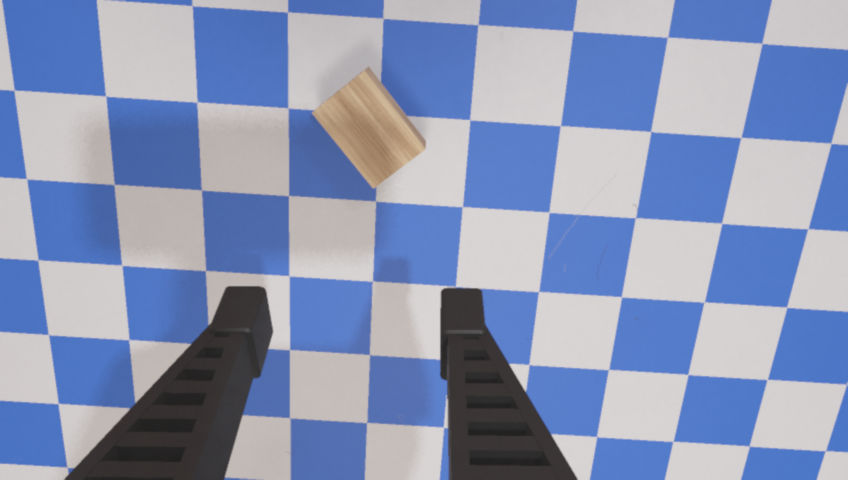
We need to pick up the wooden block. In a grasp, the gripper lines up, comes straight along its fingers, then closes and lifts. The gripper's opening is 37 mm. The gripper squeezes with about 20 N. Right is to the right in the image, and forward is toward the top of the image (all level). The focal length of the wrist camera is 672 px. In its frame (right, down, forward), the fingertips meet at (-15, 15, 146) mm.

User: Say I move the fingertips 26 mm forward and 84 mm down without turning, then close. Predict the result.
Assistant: A finger hits the wooden block on the way in.

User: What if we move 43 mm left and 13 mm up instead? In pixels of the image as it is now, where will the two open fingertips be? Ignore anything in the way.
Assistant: (41, 337) and (225, 339)

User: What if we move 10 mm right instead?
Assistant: (314, 310) and (484, 311)

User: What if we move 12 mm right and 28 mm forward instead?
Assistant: (319, 184) and (501, 185)

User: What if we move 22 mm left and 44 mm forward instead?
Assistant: (141, 108) and (329, 109)

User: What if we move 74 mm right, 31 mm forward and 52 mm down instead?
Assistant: (574, 126) and (709, 127)

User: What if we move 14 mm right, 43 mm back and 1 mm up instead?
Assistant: (343, 475) and (499, 477)

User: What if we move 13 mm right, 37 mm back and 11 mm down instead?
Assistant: (342, 422) and (489, 424)
